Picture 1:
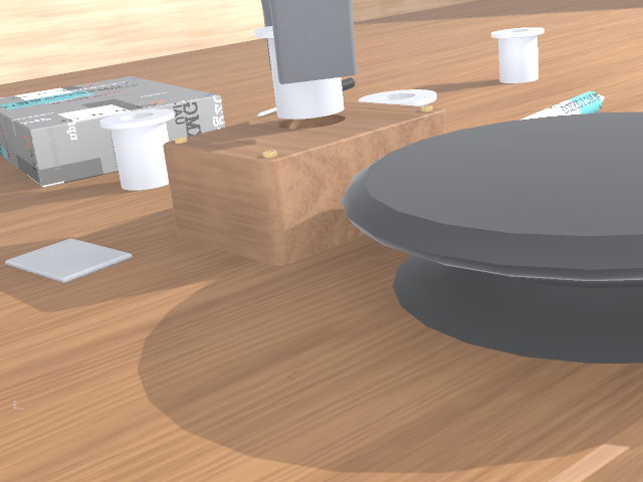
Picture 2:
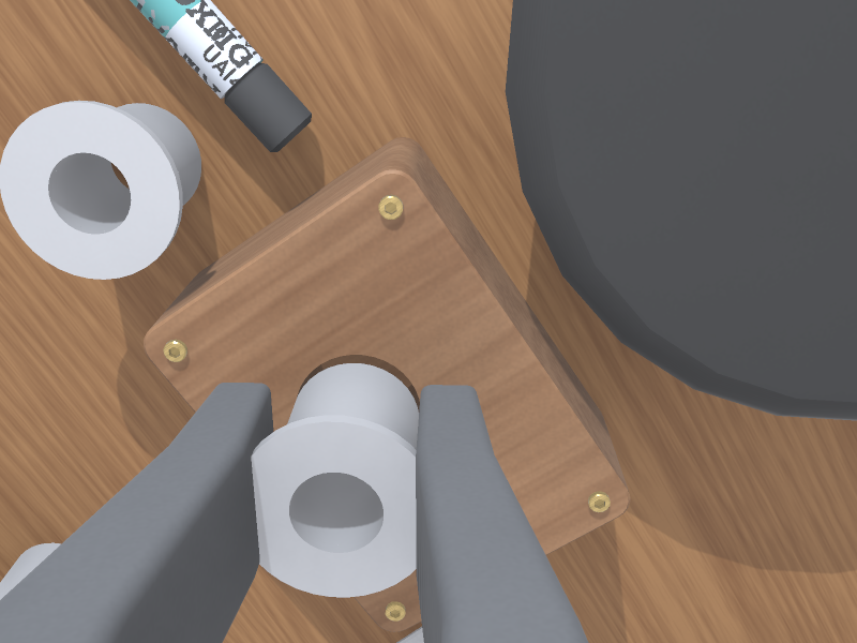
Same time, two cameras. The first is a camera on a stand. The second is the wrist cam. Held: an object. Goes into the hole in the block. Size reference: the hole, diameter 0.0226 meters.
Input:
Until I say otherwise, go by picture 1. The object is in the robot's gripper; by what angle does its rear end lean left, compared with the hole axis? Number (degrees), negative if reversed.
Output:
0
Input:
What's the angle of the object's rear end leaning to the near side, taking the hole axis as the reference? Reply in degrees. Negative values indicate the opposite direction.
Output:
0
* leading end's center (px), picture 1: (310, 112)
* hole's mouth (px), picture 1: (311, 121)
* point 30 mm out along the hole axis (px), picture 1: (301, 29)
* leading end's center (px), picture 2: (356, 420)
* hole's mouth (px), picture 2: (358, 412)
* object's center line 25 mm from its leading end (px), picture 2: (339, 500)
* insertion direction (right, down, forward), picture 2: [0.03, -0.37, 0.93]
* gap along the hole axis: 3.2 mm
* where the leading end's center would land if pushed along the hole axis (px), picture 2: (358, 412)
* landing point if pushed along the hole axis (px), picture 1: (311, 121)
